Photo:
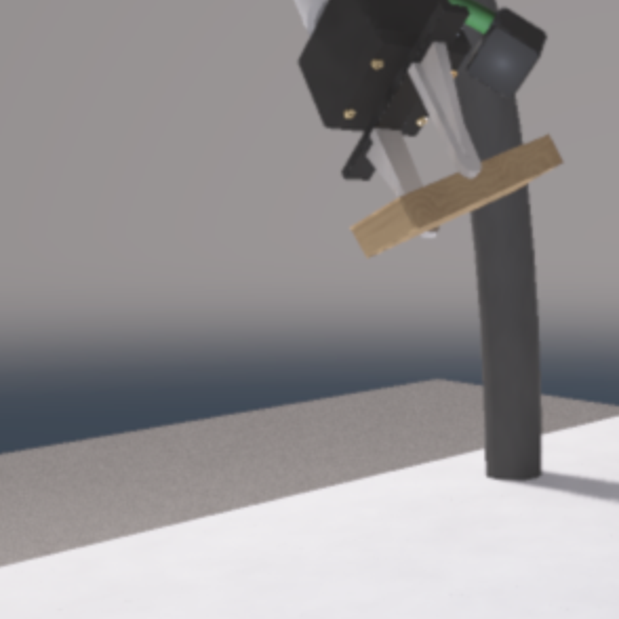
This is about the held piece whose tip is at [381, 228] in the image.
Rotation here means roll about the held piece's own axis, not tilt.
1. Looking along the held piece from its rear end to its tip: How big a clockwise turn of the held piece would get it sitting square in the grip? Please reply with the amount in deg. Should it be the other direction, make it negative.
19

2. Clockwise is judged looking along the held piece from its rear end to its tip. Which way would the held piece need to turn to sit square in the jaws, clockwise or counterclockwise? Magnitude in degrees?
clockwise, 19 degrees

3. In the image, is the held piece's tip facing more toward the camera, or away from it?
toward
